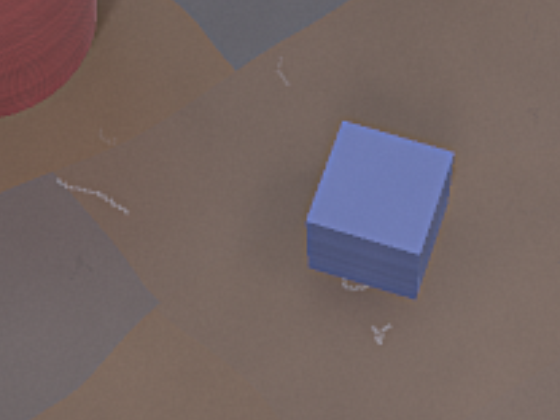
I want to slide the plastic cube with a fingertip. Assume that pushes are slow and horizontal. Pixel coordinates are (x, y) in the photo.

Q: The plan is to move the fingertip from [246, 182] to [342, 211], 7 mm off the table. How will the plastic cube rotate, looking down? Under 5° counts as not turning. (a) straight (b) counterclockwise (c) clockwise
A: a
